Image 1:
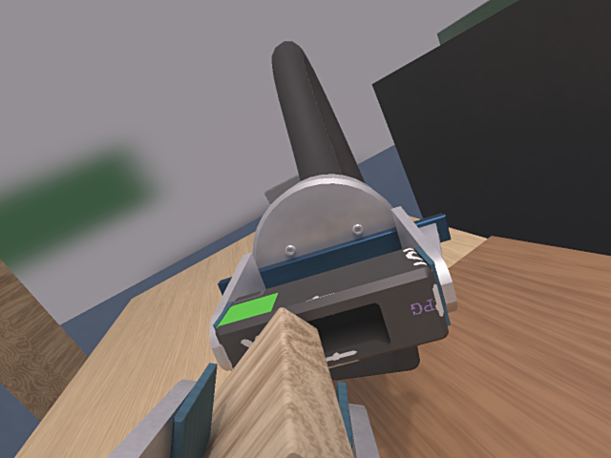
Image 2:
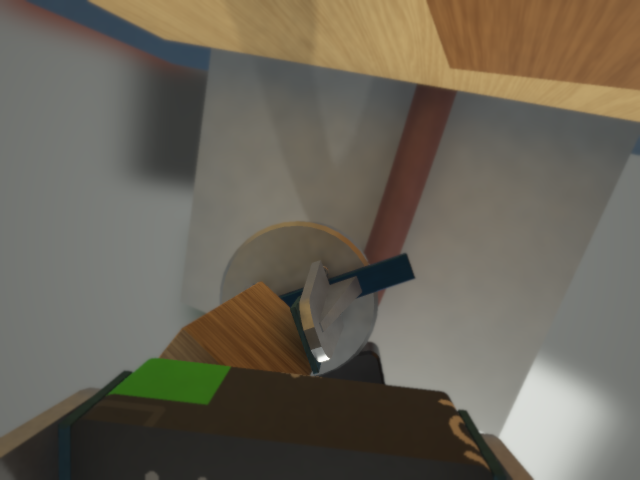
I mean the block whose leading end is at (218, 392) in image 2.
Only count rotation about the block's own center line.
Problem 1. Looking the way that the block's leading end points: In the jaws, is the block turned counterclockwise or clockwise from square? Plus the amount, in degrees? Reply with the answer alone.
clockwise, 29 degrees

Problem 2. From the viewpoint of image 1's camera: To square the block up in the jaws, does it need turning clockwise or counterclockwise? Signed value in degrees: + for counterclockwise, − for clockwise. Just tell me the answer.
29

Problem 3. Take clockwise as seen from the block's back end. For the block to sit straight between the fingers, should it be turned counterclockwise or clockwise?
counterclockwise
